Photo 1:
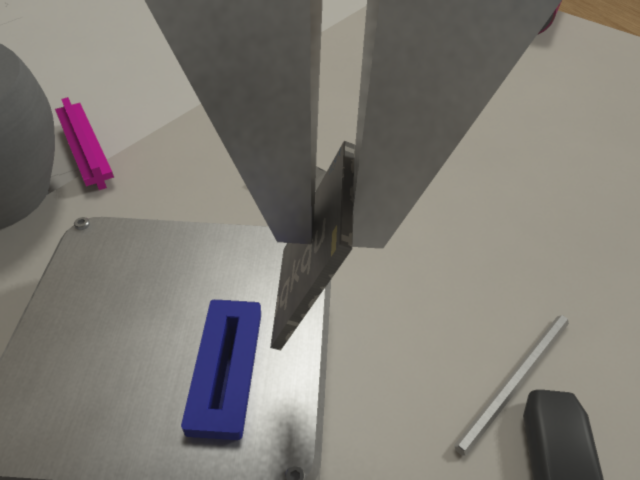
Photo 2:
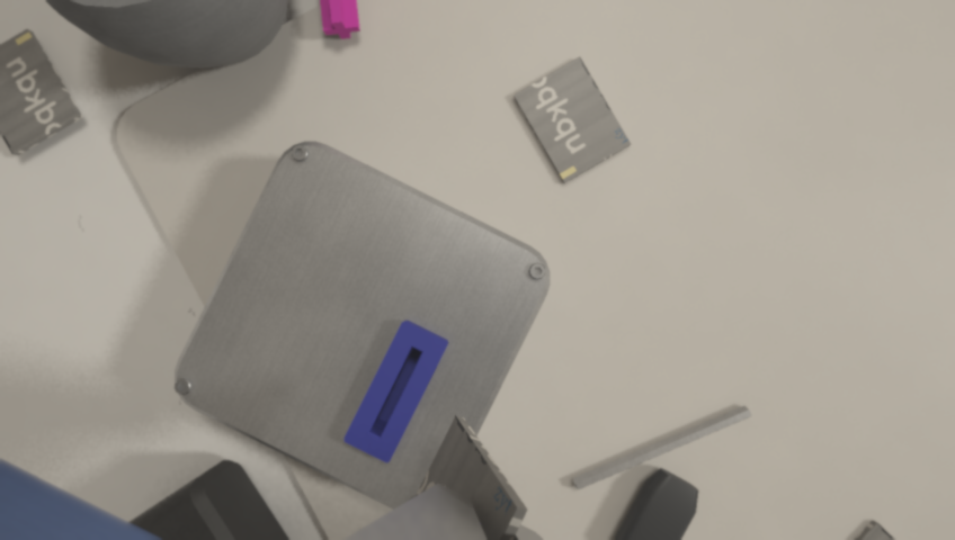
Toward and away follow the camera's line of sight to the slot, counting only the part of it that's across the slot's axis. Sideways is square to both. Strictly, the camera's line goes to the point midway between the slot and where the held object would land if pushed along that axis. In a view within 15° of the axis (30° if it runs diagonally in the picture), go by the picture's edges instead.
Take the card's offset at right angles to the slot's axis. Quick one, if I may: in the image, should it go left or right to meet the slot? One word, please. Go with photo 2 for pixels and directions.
left

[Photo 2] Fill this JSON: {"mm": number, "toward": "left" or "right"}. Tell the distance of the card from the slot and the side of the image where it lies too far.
{"mm": 15.0, "toward": "right"}

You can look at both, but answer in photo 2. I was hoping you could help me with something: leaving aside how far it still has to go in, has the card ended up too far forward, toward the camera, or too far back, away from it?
back

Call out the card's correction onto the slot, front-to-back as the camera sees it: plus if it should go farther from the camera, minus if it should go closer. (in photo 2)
-2.9 mm

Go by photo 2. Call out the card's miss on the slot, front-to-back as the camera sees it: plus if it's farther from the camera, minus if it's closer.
+2.9 mm

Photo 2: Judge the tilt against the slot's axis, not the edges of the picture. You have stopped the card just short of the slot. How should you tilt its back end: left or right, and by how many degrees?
Left, 21°

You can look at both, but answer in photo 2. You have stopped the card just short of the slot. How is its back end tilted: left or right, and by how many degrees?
Right, 21°
